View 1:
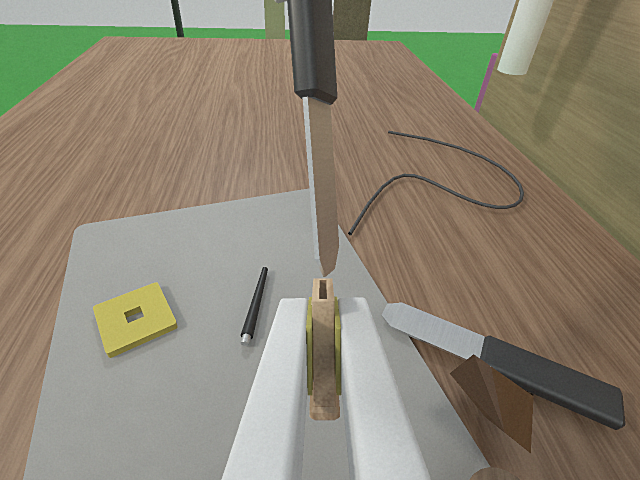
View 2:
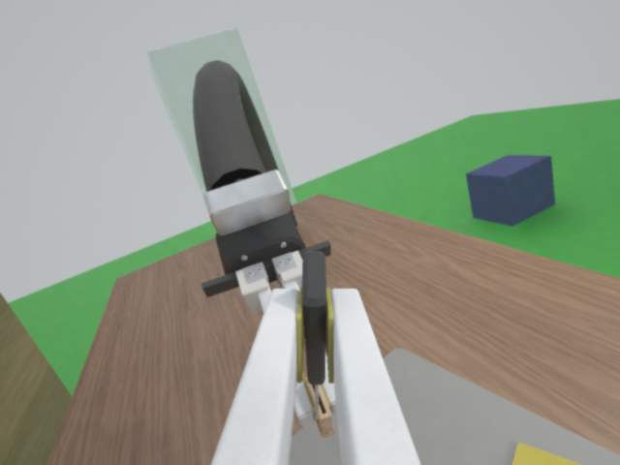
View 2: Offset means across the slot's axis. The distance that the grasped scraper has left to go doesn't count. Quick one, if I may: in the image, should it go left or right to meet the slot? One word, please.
right
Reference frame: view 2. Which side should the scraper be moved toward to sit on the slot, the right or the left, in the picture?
right
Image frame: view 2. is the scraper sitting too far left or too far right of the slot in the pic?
too far left
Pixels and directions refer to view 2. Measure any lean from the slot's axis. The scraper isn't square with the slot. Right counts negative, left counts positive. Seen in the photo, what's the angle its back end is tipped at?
-3°
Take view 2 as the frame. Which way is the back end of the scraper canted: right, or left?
It's canted right.
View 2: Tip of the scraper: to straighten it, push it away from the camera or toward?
Away
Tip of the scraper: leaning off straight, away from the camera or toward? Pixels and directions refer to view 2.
Toward
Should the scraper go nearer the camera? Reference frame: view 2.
No
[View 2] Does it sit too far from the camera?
No.
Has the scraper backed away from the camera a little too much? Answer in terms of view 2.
No
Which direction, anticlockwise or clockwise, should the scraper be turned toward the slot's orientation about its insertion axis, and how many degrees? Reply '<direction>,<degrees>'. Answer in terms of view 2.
anticlockwise,21
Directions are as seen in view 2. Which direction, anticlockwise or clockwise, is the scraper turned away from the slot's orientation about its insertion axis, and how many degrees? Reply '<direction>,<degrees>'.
clockwise,21
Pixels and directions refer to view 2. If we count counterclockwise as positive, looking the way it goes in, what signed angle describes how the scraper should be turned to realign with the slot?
21°
